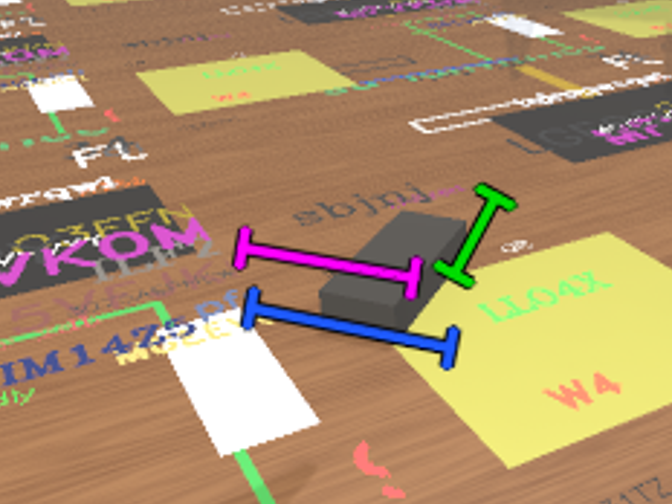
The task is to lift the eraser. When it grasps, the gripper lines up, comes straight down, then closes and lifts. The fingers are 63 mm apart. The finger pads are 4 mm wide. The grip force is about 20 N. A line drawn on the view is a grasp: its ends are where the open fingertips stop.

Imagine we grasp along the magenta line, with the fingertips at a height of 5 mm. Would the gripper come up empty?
Yes
